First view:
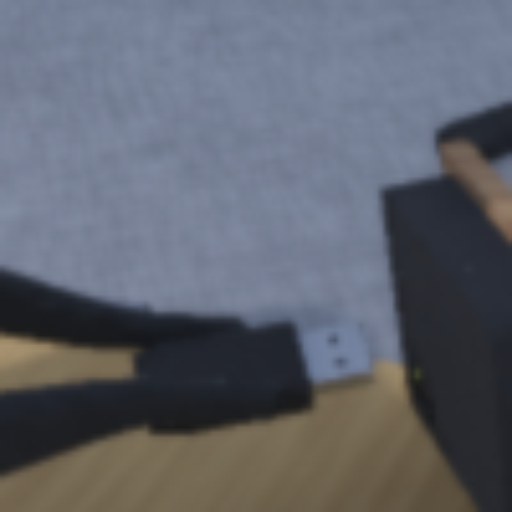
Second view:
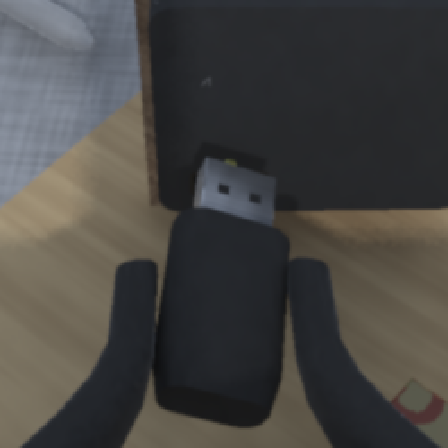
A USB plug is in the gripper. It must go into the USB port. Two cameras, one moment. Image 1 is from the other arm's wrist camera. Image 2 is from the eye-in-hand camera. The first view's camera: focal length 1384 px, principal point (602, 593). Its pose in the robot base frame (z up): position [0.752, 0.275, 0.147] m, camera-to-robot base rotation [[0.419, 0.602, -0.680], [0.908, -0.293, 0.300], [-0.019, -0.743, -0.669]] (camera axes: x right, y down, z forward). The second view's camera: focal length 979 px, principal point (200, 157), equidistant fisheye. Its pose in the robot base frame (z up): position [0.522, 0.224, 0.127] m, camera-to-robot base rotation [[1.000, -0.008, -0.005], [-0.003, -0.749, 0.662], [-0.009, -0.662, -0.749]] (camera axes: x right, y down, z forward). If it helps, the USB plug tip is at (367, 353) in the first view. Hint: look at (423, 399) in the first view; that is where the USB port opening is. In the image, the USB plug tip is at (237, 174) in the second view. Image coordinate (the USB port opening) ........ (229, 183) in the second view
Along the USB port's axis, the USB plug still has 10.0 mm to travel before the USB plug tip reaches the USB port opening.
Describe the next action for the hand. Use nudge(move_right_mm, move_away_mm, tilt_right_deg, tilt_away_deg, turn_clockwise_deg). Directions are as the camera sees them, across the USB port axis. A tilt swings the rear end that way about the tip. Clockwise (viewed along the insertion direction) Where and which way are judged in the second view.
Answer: nudge(-1.4, 14.0, 6, 0, -20)
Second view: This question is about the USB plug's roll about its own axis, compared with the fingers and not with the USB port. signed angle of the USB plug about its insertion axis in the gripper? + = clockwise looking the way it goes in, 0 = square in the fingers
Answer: +20°
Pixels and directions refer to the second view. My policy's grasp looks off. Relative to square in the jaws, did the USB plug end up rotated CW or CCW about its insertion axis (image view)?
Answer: CW
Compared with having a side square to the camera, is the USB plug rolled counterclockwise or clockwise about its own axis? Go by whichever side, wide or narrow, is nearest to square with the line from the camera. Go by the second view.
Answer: Clockwise
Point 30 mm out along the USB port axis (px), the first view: (276, 438)
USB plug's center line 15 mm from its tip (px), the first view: (288, 367)
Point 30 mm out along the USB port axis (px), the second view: (233, 326)
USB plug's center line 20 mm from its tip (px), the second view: (226, 276)
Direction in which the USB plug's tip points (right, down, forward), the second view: [0.10, -0.74, 0.66]
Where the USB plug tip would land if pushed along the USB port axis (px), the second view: (235, 129)
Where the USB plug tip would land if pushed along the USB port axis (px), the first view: (417, 340)
